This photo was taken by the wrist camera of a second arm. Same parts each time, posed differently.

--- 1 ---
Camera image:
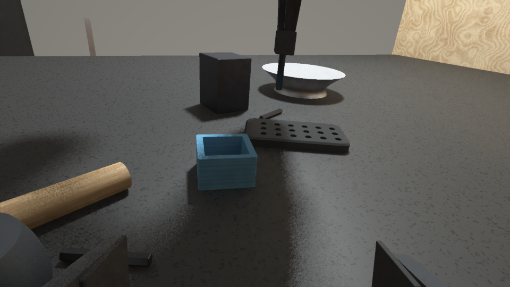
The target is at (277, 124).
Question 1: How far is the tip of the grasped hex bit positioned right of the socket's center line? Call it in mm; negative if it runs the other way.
-1.7
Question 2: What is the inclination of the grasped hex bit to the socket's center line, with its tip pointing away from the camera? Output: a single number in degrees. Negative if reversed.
3
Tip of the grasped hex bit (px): (278, 89)
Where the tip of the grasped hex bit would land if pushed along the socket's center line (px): (274, 124)

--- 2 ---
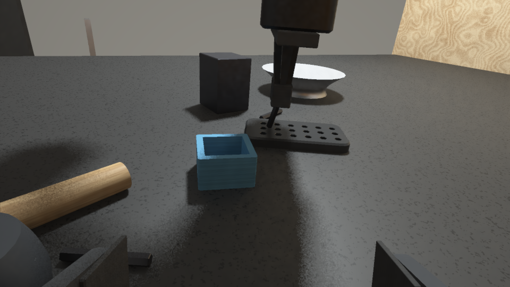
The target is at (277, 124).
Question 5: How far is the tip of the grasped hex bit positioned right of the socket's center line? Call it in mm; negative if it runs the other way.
-5.9
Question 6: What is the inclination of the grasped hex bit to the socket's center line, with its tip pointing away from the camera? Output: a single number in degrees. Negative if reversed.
26
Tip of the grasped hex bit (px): (269, 126)
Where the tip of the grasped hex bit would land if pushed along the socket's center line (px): (269, 127)

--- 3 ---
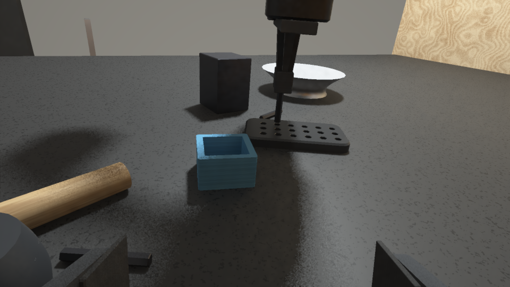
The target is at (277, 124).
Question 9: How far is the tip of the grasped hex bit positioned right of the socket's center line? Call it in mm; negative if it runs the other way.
-0.1
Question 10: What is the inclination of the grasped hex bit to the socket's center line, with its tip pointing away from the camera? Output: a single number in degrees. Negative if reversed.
0
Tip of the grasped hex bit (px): (277, 122)
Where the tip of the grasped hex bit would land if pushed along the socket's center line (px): (276, 124)

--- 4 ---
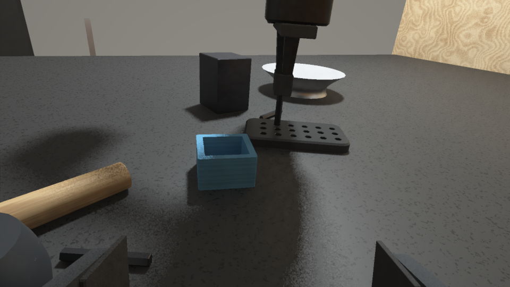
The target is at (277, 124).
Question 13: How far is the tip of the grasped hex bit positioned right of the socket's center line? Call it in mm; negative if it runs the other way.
0.0
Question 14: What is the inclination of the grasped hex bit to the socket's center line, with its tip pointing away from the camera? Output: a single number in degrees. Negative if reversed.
0
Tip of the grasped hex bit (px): (277, 124)
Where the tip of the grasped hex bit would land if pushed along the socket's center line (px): (277, 124)
